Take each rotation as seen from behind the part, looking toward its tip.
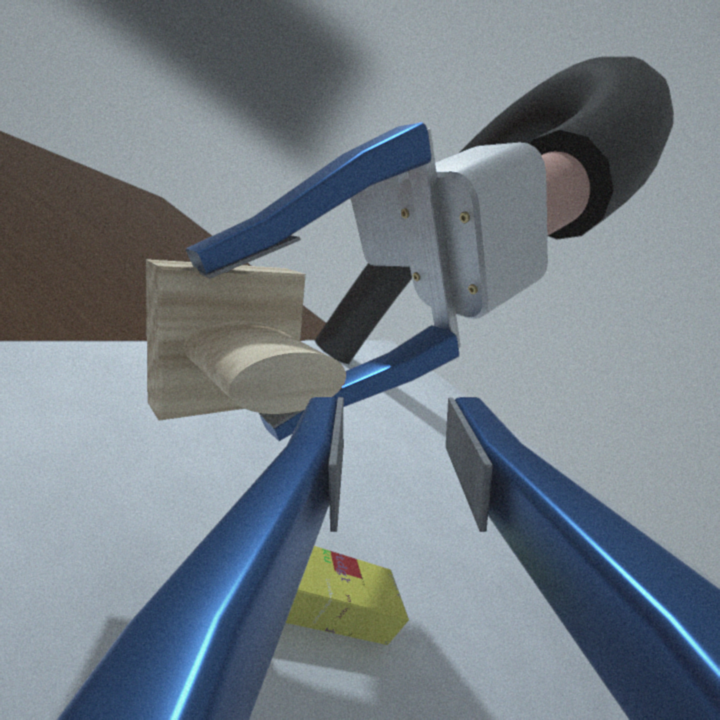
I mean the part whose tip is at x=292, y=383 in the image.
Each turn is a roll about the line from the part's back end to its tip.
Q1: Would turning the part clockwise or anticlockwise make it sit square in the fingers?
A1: Clockwise

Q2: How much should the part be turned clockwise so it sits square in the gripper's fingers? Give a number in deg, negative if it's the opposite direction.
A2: 25.3
